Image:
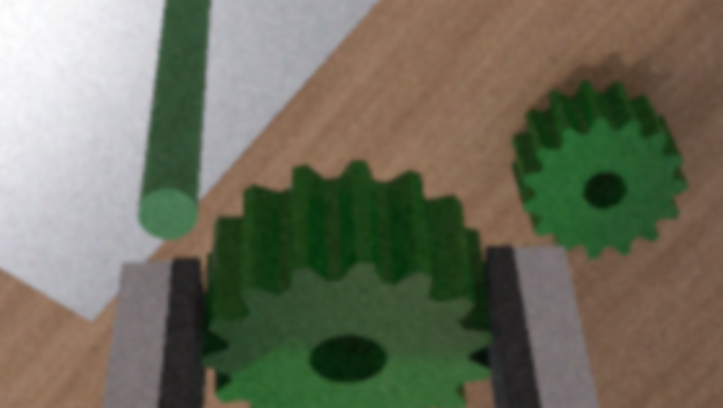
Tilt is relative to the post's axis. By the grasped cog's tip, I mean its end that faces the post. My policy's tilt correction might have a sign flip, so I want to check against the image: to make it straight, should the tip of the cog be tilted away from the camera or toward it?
The tip should be tilted away from the camera.
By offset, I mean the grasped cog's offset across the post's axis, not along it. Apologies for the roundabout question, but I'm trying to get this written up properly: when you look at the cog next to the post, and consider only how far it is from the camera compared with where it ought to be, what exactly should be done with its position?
Move it farther from the camera
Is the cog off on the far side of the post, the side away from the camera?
No
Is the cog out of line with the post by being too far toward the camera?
Yes
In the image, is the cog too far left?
No
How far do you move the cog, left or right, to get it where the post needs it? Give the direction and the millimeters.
16.5 mm left
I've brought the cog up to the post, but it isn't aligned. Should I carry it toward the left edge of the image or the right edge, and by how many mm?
The left edge, 16.5 mm
